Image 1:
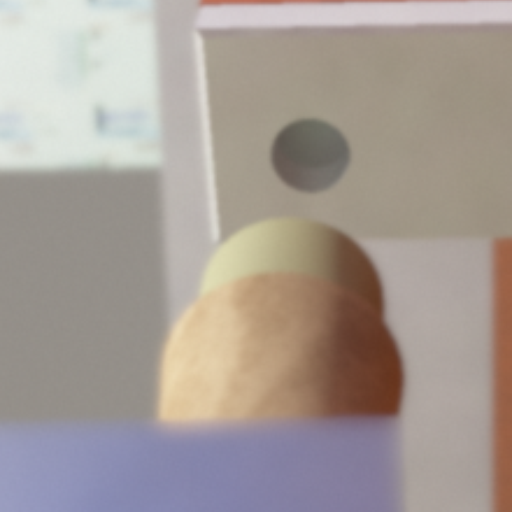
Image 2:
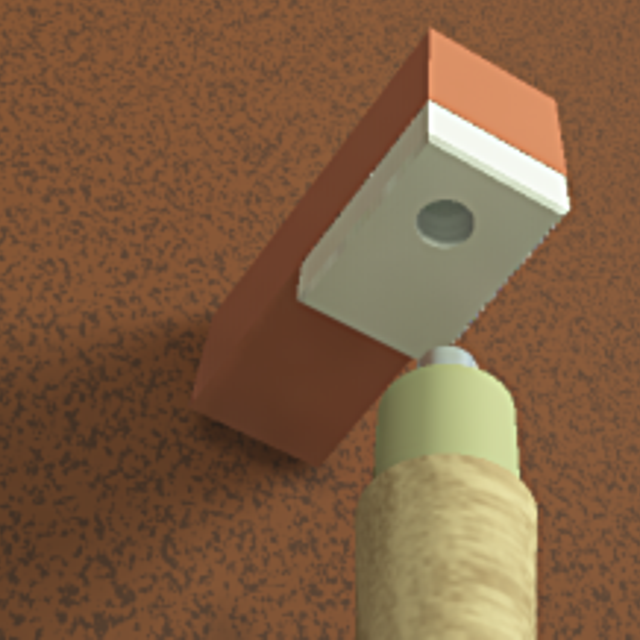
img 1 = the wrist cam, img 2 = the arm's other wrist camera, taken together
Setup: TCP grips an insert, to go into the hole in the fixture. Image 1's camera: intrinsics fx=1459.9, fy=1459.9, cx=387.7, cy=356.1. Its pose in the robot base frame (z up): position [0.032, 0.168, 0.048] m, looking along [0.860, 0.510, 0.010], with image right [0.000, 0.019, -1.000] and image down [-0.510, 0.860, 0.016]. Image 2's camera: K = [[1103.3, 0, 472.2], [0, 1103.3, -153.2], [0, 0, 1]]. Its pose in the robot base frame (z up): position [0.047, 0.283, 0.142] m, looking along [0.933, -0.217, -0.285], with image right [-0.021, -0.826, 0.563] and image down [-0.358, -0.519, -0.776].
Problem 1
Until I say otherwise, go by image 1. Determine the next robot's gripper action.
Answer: It's lined up and straight, so push it straight in.
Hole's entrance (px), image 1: (310, 156)
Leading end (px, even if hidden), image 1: (297, 264)
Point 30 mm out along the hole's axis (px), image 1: (294, 296)
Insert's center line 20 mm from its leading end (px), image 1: (283, 385)
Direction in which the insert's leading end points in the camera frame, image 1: [0.00, -0.51, 0.86]
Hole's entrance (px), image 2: (445, 223)
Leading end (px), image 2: (446, 368)
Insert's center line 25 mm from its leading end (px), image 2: (445, 579)
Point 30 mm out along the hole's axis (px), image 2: (444, 406)
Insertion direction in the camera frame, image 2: [-0.02, -0.36, 0.93]
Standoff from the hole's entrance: 25 mm
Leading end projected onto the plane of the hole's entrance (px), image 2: (446, 224)
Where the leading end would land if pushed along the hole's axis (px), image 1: (310, 153)
